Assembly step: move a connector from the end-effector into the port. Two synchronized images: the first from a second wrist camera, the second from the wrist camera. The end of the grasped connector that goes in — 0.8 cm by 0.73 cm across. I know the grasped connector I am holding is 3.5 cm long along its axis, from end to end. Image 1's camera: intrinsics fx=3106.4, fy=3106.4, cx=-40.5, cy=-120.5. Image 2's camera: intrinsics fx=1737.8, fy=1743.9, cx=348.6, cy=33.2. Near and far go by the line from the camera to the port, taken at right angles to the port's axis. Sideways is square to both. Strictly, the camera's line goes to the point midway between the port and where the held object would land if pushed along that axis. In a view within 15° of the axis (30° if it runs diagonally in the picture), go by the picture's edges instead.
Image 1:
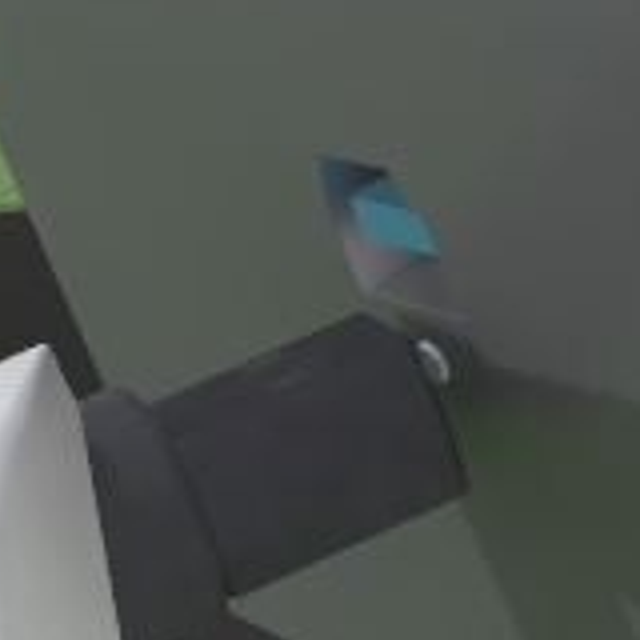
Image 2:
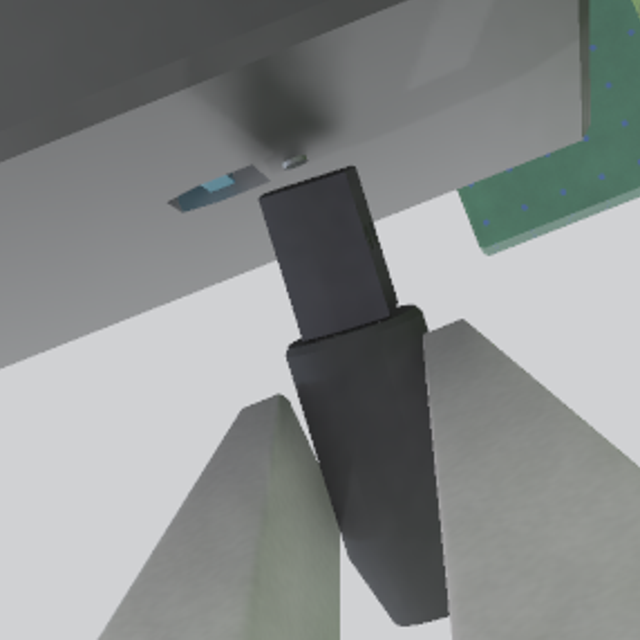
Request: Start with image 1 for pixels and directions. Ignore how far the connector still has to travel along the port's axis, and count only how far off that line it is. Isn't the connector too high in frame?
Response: No
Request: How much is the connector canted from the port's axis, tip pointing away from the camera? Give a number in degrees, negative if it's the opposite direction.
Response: -9
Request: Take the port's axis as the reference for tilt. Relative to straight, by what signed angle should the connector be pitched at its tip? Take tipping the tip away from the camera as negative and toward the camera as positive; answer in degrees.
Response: -9°
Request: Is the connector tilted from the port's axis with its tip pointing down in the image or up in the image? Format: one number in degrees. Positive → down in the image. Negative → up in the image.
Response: 9
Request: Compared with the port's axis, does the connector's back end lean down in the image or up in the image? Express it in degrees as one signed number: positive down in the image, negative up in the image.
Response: -9
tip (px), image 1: (414, 395)
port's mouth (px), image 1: (382, 235)
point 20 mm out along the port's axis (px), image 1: (25, 463)
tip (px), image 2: (306, 180)
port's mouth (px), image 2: (218, 190)
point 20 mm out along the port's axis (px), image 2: (302, 429)
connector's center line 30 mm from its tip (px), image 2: (421, 546)
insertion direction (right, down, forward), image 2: [-0.35, -0.90, 0.27]
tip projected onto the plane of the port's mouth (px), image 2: (297, 156)
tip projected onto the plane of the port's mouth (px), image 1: (448, 372)
